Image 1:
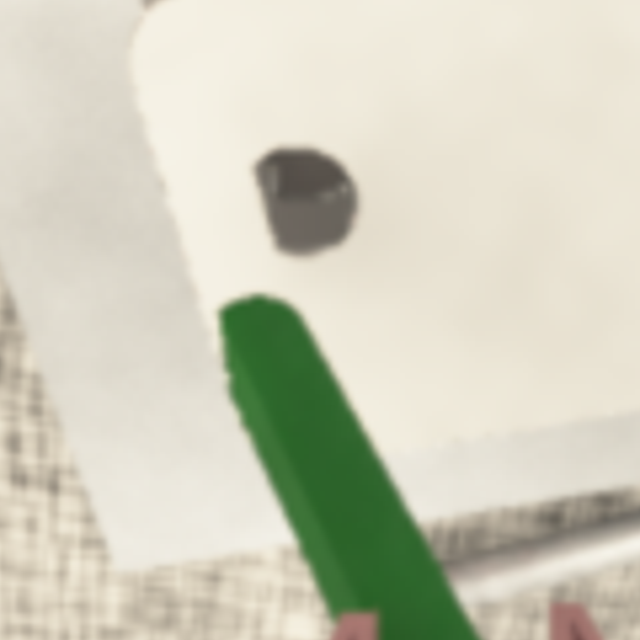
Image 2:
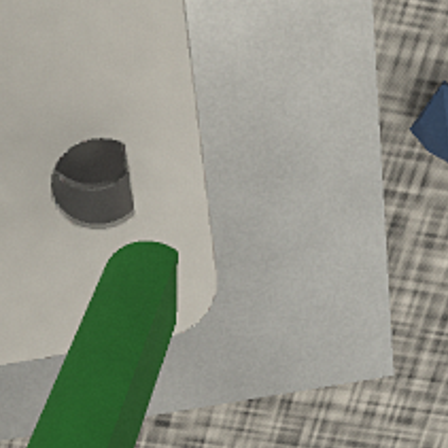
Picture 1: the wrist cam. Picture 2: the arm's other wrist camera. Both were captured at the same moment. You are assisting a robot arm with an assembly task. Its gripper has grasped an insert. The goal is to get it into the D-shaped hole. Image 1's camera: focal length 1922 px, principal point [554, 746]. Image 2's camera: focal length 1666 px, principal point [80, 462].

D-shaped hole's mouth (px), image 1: [298, 202]
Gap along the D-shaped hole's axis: 37 mm
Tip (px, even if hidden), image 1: [253, 344]
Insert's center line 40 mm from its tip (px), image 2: [96, 427]

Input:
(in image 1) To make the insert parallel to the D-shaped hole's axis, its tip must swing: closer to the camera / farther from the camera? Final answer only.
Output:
Closer

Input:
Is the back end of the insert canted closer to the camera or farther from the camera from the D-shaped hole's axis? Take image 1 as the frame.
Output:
Closer
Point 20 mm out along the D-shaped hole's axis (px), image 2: [110, 236]

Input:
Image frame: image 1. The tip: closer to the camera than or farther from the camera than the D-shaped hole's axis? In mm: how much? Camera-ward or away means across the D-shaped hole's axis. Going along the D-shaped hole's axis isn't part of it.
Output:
Farther, 1 mm
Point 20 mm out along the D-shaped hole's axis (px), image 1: [294, 271]
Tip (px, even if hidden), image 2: [150, 282]

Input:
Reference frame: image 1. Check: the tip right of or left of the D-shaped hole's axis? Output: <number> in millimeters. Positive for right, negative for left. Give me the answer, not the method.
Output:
-4

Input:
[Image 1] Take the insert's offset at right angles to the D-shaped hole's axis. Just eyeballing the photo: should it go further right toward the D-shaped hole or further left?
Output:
It should go further right.
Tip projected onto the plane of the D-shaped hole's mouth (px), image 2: [127, 180]
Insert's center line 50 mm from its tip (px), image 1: [362, 563]
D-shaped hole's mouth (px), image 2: [100, 185]
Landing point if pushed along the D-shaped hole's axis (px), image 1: [266, 208]

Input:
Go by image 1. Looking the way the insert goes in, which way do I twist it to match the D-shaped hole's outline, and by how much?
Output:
Counterclockwise, 8°

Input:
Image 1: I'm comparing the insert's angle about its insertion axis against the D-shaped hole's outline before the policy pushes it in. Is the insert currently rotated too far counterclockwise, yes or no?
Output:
No.
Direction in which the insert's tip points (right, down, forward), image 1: [-0.34, -0.60, 0.72]

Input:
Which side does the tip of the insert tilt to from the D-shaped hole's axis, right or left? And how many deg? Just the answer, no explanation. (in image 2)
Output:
Right, 16°
